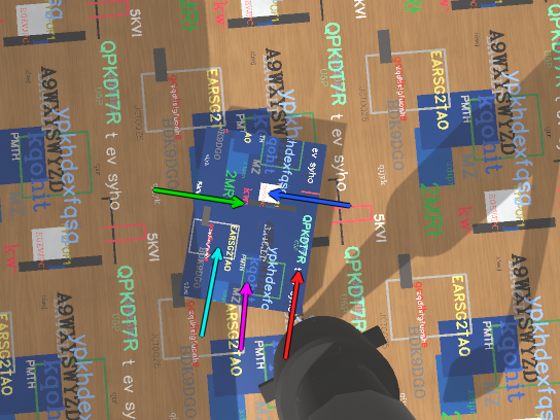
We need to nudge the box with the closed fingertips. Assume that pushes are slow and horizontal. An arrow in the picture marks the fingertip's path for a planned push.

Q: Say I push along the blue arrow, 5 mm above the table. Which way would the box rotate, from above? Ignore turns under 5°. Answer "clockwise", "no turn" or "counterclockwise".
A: counterclockwise
